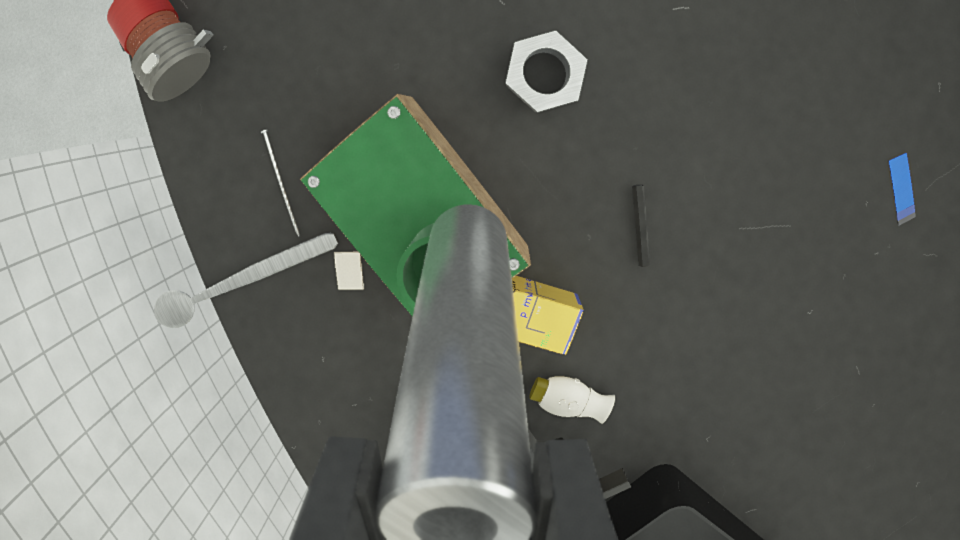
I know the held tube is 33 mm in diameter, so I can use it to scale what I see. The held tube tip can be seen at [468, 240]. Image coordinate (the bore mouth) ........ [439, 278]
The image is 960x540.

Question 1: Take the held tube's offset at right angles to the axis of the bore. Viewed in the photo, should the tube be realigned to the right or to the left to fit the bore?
Left
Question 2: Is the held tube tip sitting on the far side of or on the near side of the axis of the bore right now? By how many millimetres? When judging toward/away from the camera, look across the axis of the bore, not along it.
Near side, 22 mm
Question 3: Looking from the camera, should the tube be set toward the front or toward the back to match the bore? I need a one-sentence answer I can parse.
It should be set toward the back.
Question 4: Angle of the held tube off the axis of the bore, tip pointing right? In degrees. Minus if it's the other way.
-6.0
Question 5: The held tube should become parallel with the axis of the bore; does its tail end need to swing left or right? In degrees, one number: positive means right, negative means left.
-6.0
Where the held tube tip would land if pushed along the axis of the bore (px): [468, 238]
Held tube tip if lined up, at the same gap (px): [438, 280]
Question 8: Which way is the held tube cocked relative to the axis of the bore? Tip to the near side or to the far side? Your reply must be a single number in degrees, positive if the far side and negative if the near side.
-9.3
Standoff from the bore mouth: 3 mm
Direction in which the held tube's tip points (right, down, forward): [0.00, -0.47, 0.88]
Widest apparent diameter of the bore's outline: 75 px
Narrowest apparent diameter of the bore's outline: 70 px
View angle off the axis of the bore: 19.6°
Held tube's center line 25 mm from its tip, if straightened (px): [463, 256]
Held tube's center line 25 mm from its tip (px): [467, 267]
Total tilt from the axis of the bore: 11.1°
